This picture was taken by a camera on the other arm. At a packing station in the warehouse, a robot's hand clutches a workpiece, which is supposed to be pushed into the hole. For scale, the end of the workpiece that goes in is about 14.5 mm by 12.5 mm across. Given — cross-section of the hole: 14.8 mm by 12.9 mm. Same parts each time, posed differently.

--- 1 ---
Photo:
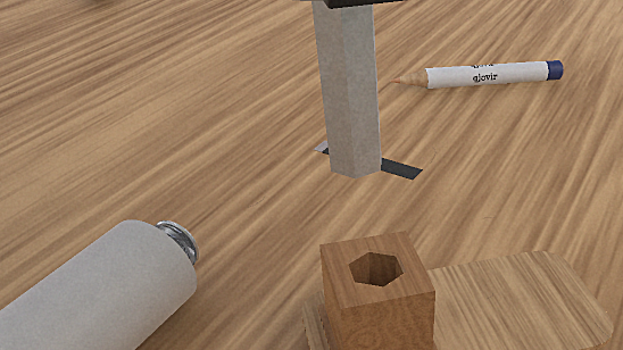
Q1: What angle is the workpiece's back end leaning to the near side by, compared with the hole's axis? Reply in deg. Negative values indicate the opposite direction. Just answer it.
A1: 1.4
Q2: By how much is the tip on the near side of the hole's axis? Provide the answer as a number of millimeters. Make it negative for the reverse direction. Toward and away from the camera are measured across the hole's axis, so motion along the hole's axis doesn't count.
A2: -16.1
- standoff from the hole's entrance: 21.4 mm

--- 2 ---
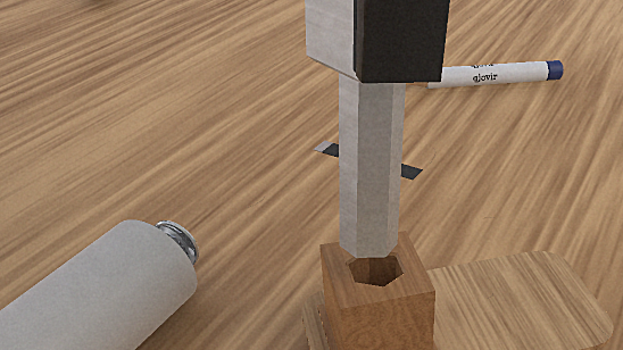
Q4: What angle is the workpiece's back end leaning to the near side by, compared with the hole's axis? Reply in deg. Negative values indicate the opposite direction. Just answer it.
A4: -7.3
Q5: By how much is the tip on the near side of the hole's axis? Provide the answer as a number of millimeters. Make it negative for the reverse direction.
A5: 1.4
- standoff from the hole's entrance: 8.5 mm
